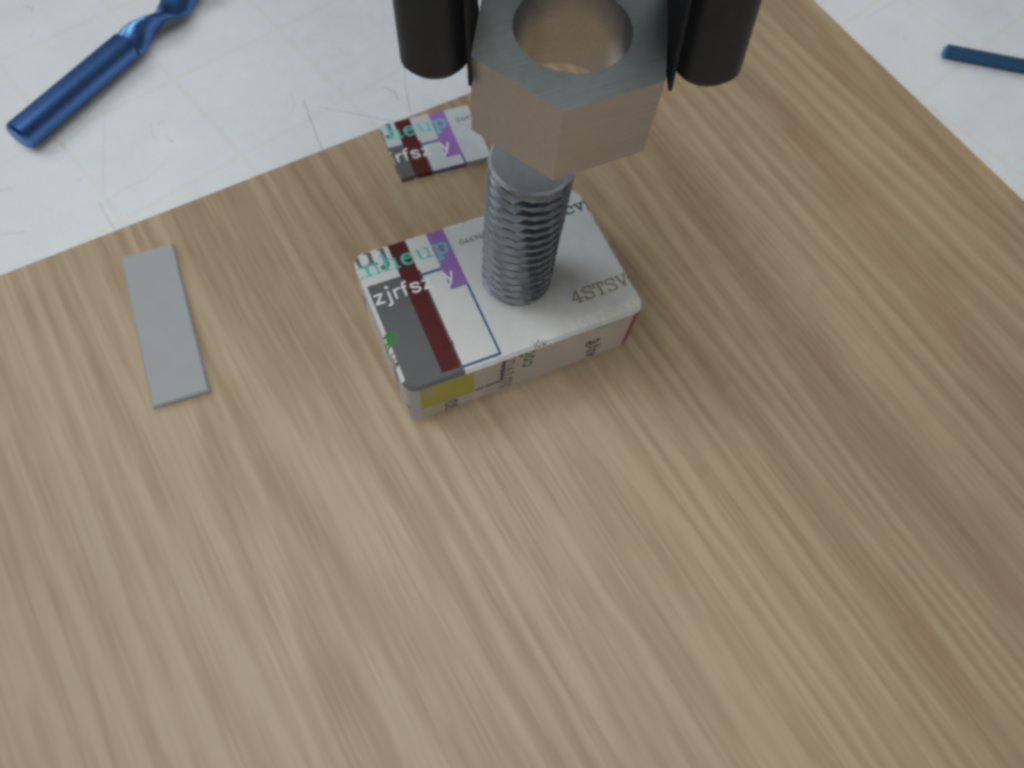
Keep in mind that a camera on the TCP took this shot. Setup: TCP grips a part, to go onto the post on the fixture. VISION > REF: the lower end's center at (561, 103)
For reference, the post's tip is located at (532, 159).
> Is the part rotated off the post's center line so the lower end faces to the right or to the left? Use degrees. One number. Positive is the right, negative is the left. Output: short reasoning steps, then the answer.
Lower end at (561, 103)
10 mm back along its center line: (567, 61)
If it were straight, that would be at (569, 59)
The difference has a component of 1.1 px to the left
At about 5.64 px/mm, that's 1.1 / 5.64 = 0.2 mm
Its top leans asin(0.2 / 10) = 1° that way, so its lower end points to the right
Answer: 1
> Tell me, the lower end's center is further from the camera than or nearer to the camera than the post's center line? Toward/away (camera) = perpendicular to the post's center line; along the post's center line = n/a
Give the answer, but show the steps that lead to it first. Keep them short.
Lower end at (561, 103), post at (532, 159)
Gap along the axis ≈ 20.7 mm
Pushed straight on, it lands at (548, 176)
Its miss has a component of 14.9 px nearer to the camera
Scale that way ≈ 3.59 px/mm
Offset = 14.9 / 3.59 = 4.2 mm
Answer: nearer
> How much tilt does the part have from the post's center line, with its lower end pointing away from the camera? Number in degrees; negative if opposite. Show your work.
If it were straight, the part would be seen about 46° from end-on
It's seen about 45° from end-on
Its top leans 46 - 45 = 1° nearer to the camera, so its lower end points further from the camera
Answer: 1
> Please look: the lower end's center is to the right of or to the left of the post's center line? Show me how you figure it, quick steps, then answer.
Lower end at (561, 103), post at (532, 159)
Gap along the axis ≈ 20.7 mm
Pushed straight on, it lands at (548, 176)
Its miss has a component of 18.8 px to the right
Scale that way ≈ 4.59 px/mm
Offset = 18.8 / 4.59 = 4.1 mm
Answer: right
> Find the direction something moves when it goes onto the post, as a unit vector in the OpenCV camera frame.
[-0.07, 0.41, 0.91]
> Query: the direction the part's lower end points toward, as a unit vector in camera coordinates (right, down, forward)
[-0.05, 0.39, 0.92]
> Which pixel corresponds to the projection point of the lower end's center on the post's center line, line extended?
(542, 84)
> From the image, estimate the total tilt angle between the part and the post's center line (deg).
2 deg
